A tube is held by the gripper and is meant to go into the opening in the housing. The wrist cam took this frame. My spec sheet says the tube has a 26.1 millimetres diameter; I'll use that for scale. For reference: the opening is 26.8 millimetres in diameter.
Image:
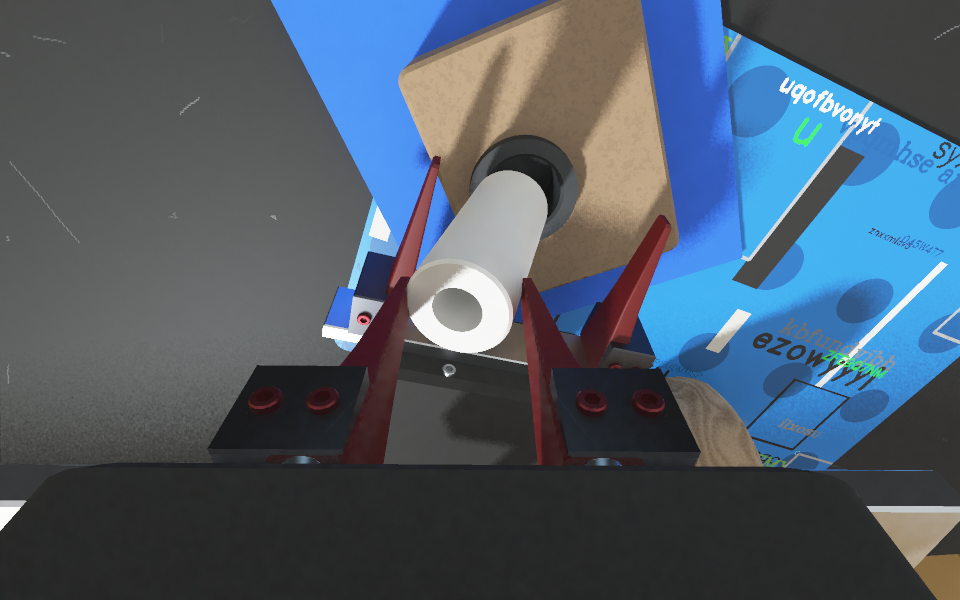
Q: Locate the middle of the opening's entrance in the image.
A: (523, 194)
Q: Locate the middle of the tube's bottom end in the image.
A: (509, 208)
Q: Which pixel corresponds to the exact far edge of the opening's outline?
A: (530, 227)
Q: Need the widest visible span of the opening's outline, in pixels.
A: 76 px
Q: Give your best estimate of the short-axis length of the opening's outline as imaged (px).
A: 70 px
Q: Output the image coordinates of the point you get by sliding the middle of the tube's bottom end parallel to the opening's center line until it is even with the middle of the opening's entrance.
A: (507, 197)
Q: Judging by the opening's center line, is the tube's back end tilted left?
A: Yes
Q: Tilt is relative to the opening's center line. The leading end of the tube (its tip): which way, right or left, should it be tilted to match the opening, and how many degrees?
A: Left, 15°
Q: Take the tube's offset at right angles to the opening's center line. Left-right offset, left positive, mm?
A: 6 mm
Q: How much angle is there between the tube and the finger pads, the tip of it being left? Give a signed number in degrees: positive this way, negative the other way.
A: -14
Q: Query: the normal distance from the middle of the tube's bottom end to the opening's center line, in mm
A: 6 mm
